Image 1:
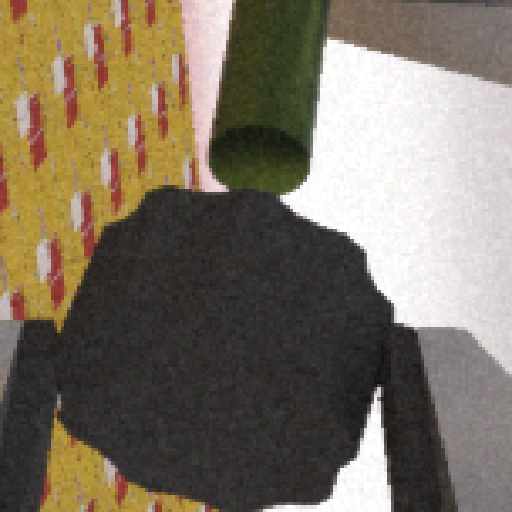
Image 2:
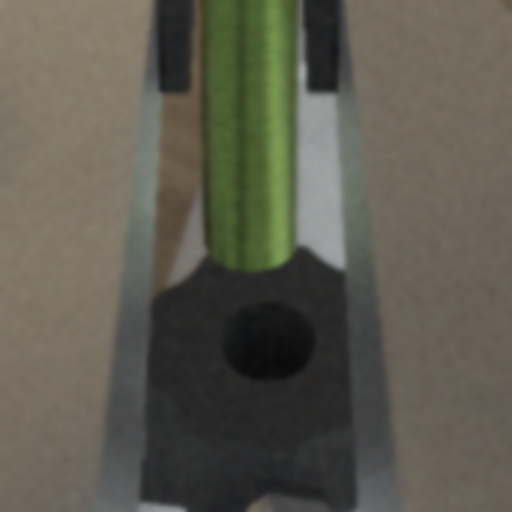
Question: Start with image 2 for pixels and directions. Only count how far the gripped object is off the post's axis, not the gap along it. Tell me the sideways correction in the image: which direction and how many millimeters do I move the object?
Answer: Left, 1.5 mm

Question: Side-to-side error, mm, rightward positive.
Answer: 1.5 mm

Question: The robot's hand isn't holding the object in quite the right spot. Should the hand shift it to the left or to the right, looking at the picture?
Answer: It should shift it to the left.

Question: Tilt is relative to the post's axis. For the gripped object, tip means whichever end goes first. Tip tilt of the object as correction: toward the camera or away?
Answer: As correction, the tip should be tilted 9° away from the camera.

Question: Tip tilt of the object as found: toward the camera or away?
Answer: As found, the tip is tilted 9° toward the camera.
